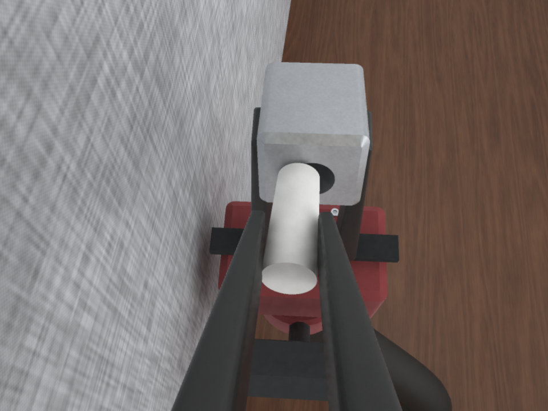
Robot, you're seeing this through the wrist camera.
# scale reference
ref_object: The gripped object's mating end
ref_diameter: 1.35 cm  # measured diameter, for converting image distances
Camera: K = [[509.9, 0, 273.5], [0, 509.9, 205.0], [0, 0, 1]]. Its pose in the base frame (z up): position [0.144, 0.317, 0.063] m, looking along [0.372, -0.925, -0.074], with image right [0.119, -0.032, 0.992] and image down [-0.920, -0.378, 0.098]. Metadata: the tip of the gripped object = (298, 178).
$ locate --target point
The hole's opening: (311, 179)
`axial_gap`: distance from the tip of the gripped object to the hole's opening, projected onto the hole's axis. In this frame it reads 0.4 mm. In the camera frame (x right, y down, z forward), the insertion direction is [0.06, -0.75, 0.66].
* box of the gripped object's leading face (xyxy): [278, 162, 319, 192]
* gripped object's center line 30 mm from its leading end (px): (290, 260)
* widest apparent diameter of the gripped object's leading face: 42 px
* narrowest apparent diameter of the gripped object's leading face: 29 px
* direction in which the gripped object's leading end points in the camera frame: [0.10, -0.75, 0.66]
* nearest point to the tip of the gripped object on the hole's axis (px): (311, 180)
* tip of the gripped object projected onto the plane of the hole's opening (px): (298, 177)

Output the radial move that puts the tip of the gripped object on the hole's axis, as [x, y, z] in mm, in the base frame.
[0.0, -0.7, 4.0]

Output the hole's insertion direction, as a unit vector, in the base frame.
[0.94, -0.33, -0.06]

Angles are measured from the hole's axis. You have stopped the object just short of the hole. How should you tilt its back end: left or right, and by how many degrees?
Right, 2.3°

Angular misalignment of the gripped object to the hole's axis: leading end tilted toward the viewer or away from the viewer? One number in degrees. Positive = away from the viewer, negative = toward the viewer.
-0.1

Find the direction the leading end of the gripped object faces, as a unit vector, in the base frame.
[0.94, -0.33, -0.02]

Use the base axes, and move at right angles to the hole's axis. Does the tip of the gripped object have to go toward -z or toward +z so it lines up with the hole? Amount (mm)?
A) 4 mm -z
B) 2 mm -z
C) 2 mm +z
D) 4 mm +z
D
